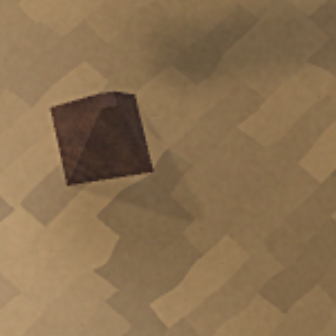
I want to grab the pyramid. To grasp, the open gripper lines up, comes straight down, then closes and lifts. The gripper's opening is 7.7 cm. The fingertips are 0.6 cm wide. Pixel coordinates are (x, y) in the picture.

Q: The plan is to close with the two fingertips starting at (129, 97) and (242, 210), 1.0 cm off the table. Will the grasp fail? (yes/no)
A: yes
